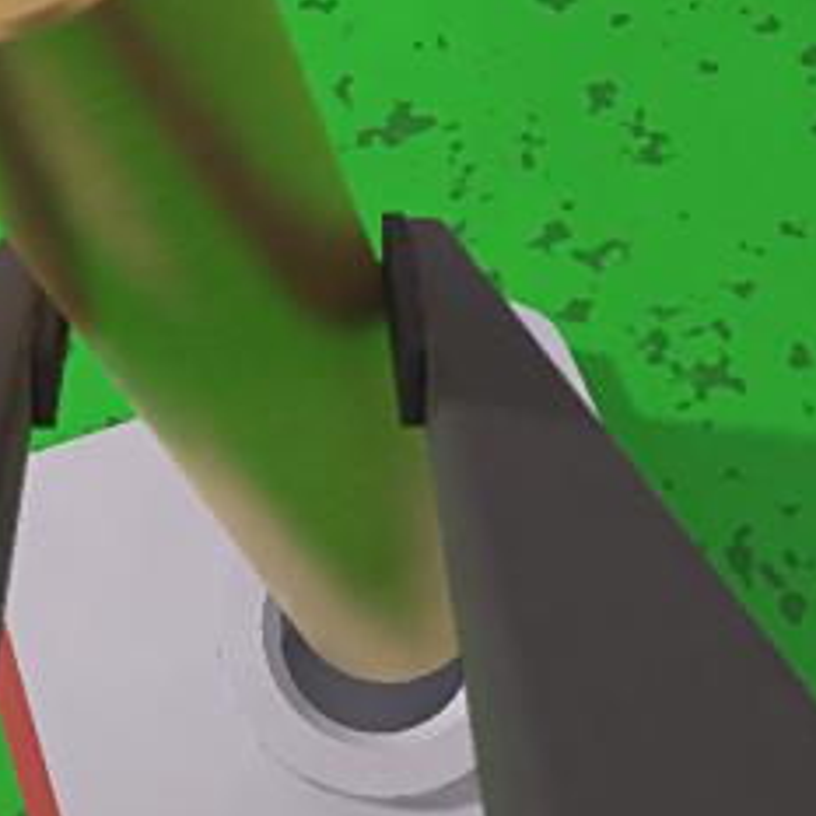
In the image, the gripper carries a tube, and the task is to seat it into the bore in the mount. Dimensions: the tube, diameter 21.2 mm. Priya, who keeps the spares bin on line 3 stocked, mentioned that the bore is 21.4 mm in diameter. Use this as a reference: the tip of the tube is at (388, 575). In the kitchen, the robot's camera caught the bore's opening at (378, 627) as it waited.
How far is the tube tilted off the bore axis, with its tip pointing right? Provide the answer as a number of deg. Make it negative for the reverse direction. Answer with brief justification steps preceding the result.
Tip at (388, 575)
50 mm back along its center line: (295, 406)
If it were straight, that would be at (429, 401)
The difference has a component of 129.2 px left
At about 12.34 px/mm, that's 129.2 / 12.34 = 10.5 mm
Its rear end leans asin(10.5 / 50) = 12° that way, so its tip points right
Answer: 12
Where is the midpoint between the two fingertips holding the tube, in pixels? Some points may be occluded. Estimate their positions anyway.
(228, 246)
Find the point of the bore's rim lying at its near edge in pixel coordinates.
(355, 725)
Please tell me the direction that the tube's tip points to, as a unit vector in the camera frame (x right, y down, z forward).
[0.21, 0.52, 0.83]
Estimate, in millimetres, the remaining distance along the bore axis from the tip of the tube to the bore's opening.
Unclear when looking along the axis: probably 0 to 20 mm. A side view would help.
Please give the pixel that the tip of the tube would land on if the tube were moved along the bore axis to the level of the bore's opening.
(378, 618)
